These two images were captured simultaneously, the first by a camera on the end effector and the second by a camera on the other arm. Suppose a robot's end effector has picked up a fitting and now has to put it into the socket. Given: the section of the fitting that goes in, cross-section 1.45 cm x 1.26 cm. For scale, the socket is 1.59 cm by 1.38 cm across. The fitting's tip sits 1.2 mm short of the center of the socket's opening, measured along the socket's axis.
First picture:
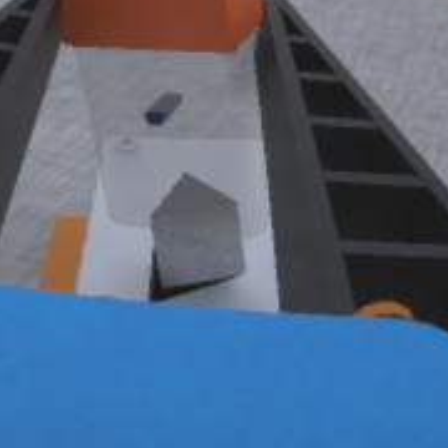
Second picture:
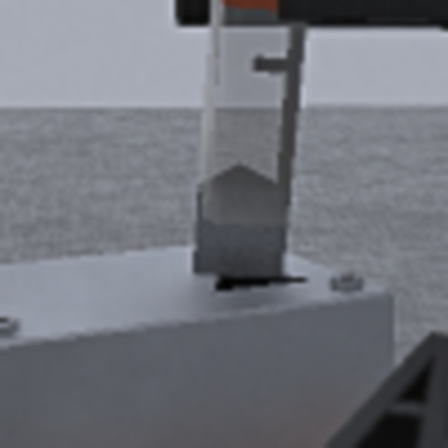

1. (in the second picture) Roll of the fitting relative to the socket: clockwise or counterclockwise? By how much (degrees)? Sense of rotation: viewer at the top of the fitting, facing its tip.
clockwise, 23 degrees
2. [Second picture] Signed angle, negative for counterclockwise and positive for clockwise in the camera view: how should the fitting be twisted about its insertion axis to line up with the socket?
-23°
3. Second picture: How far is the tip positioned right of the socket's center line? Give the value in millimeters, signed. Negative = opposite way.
-2.2
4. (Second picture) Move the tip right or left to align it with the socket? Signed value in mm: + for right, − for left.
2.2
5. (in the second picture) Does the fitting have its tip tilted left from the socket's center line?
yes
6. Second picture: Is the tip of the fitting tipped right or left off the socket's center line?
left
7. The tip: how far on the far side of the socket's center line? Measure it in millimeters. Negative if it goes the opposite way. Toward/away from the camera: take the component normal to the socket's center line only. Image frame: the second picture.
3.0
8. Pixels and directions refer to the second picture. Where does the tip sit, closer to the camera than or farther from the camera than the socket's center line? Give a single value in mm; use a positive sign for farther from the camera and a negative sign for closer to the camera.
3.0
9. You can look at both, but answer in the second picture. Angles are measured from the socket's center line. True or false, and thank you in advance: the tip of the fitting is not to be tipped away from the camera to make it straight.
True
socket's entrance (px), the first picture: (180, 275)
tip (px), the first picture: (202, 268)
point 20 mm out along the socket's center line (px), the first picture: (182, 178)
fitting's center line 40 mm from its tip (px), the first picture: (168, 63)
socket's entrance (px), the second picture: (249, 279)
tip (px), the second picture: (235, 268)
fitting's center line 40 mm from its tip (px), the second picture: (256, 24)
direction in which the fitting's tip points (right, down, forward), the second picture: [-0.10, 0.94, 0.31]
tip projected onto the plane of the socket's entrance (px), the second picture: (235, 275)
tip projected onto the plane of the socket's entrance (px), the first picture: (201, 273)
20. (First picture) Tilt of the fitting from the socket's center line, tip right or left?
right
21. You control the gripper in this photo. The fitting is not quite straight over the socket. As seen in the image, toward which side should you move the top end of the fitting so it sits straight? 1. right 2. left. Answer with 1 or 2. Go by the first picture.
1
